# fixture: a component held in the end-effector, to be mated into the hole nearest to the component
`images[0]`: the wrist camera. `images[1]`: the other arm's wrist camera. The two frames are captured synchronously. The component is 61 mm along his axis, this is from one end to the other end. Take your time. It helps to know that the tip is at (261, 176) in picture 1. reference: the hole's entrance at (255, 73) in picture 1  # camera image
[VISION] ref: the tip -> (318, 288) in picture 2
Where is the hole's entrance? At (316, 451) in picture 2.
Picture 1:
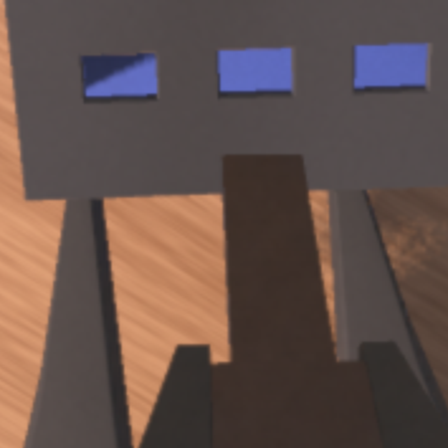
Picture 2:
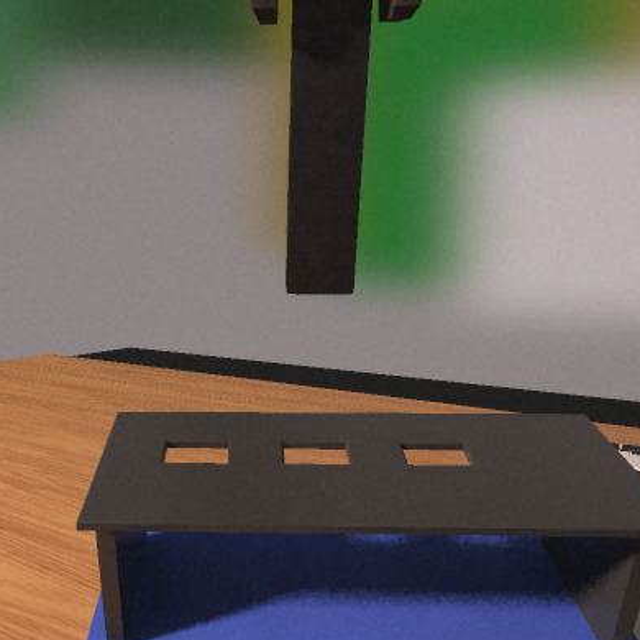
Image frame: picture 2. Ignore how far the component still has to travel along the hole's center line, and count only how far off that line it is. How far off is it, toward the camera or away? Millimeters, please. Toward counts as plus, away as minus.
-1 mm

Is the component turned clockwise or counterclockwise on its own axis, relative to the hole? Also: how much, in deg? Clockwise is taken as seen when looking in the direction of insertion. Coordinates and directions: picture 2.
Clockwise, 1°

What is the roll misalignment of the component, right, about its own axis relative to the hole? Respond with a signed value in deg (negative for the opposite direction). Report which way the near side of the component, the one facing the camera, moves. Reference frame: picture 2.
-1
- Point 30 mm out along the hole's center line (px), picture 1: (267, 182)
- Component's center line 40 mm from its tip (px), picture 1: (284, 400)
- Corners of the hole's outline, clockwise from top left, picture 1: (218, 52), (291, 49), (292, 94), (220, 97)
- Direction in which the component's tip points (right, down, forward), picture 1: [-0.01, -0.35, 0.94]
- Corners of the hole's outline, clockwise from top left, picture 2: (283, 440), (345, 441), (350, 463), (285, 462)
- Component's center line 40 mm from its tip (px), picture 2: (330, 10)
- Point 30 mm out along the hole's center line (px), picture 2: (323, 288)
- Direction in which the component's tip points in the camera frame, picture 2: [0.01, 0.91, 0.42]
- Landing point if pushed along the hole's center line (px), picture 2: (311, 449)
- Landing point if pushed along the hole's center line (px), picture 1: (250, 69)
